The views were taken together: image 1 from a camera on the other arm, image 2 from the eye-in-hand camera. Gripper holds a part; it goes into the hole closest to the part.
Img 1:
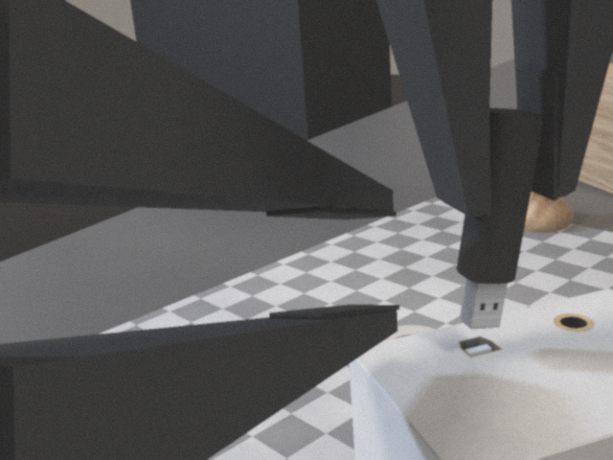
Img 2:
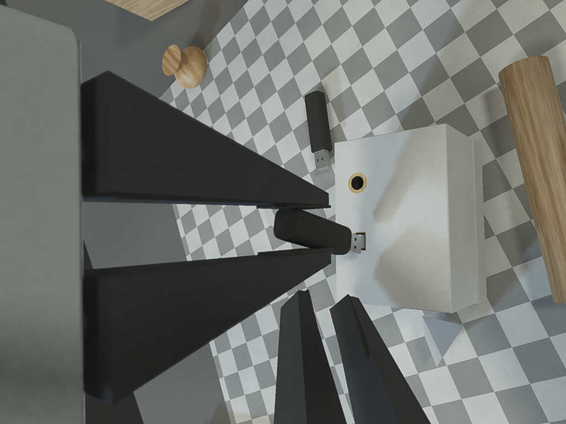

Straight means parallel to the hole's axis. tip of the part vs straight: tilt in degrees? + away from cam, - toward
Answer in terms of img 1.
-5°
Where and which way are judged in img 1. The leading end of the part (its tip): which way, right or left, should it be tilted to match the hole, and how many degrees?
Right, 9°
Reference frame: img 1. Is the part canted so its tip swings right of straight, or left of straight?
Left
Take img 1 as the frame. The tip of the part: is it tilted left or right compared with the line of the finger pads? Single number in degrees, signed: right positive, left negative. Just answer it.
-12
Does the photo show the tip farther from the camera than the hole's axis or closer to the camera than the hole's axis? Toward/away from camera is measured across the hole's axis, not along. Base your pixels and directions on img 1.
closer
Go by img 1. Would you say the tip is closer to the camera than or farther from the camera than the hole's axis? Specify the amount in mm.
closer, 3 mm
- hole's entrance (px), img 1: [477, 346]
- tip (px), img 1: [477, 322]
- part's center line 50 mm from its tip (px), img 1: [512, 115]
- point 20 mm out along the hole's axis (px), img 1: [478, 272]
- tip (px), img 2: [354, 245]
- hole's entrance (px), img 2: [358, 241]
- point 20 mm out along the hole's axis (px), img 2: [335, 241]
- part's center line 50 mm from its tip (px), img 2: [286, 223]
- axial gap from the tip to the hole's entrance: 8 mm
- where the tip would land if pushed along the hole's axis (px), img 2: [363, 245]
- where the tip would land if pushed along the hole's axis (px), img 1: [477, 352]
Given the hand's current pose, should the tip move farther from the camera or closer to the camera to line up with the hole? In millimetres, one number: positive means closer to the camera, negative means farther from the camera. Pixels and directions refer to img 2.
-3
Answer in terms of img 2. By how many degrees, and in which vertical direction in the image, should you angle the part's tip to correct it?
10° up
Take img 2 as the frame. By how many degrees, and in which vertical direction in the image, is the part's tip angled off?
10° down
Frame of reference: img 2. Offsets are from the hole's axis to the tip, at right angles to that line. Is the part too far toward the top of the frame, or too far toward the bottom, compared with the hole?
Too far toward the bottom
